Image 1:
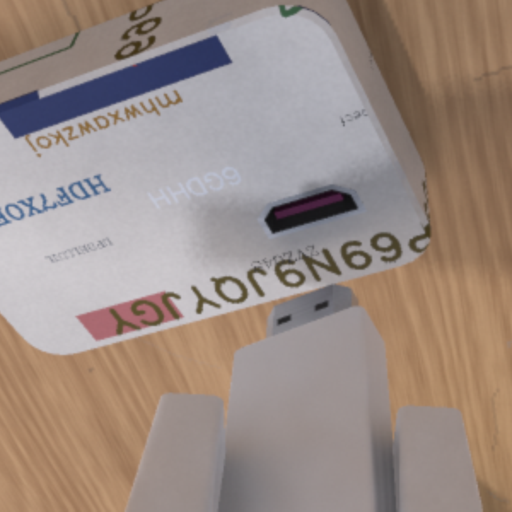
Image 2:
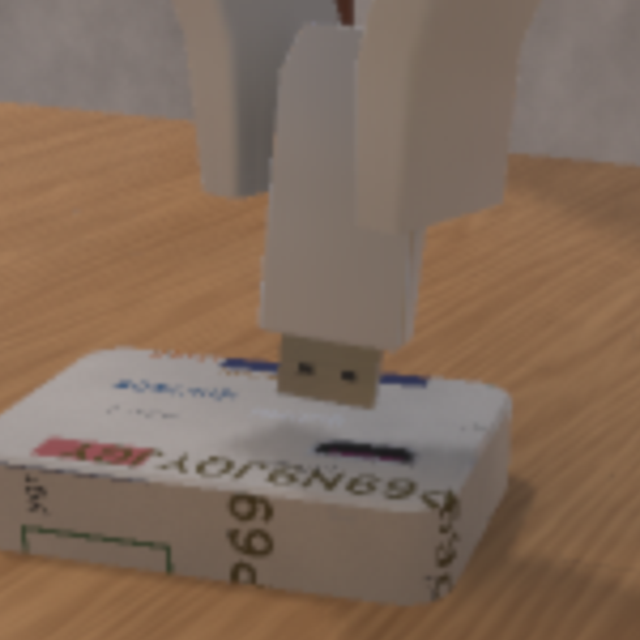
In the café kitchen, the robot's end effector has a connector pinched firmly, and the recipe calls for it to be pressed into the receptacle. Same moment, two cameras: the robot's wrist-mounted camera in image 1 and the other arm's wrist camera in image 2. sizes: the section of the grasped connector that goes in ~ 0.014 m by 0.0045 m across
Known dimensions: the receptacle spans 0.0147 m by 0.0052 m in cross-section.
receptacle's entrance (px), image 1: [308, 209]
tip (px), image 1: [310, 304]
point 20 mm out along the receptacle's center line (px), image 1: [302, 309]
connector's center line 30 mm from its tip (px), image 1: [306, 467]
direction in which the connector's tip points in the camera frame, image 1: [0.02, -0.46, 0.89]
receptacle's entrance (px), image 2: [366, 451]
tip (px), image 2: [328, 398]
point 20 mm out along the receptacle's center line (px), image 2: [366, 320]
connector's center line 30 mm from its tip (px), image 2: [351, 180]
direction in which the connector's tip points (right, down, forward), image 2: [-0.10, 0.92, 0.37]
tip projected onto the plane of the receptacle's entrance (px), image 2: [329, 471]
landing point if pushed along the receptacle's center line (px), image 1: [312, 251]

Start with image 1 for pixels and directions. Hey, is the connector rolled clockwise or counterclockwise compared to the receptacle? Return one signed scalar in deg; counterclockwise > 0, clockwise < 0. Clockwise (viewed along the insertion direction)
3

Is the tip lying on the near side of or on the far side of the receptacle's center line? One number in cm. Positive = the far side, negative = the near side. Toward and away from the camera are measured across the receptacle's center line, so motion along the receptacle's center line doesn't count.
0.90

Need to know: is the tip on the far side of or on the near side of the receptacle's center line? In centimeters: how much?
far side, 0.90 cm

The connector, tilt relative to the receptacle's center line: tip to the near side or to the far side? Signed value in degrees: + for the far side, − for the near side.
8

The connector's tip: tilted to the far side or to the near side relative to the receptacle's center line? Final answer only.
far side
